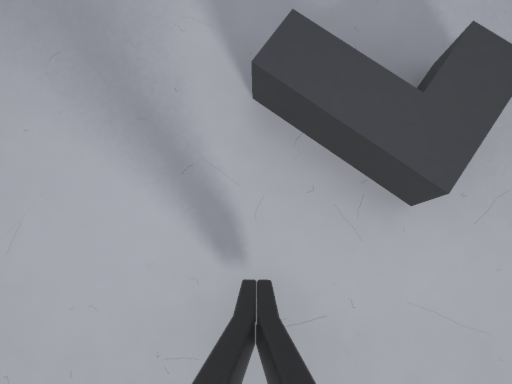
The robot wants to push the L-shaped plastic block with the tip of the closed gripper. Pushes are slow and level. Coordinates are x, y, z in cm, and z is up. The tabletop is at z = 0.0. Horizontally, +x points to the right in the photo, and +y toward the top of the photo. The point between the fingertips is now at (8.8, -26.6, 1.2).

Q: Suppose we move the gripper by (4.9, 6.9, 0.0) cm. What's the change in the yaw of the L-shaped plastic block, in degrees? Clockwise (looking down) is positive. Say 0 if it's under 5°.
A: 0

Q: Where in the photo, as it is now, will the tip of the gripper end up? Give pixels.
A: (373, 123)

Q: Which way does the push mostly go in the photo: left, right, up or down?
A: up

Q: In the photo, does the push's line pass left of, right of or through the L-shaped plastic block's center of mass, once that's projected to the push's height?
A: Through it

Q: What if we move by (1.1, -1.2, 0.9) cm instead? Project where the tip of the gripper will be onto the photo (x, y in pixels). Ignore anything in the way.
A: (288, 331)
